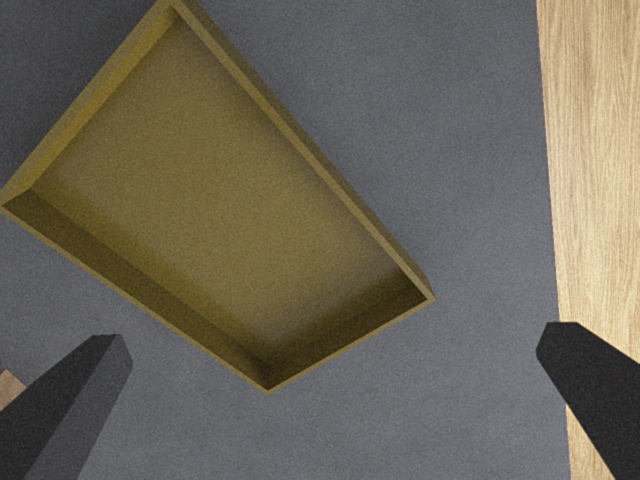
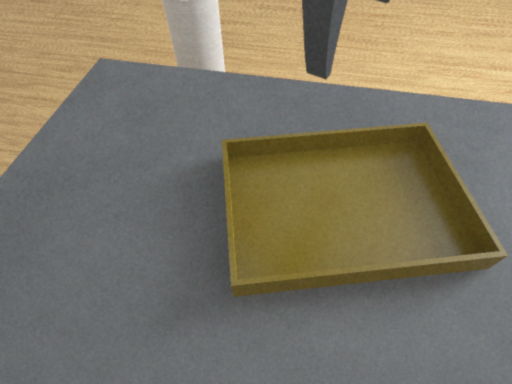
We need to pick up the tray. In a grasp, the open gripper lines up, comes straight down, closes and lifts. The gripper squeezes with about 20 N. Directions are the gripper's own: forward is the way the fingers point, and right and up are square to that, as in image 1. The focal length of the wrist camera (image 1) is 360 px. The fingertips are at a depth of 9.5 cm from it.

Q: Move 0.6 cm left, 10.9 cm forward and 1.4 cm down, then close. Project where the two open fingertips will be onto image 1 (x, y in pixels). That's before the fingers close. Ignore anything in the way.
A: (213, 210) and (413, 204)

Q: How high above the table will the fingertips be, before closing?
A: 1.5 cm

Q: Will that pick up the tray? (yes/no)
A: yes

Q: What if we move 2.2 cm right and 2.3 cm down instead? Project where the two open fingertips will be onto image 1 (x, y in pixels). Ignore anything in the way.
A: (224, 399) and (592, 388)

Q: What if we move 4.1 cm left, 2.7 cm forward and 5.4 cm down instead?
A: (96, 391) and (365, 384)
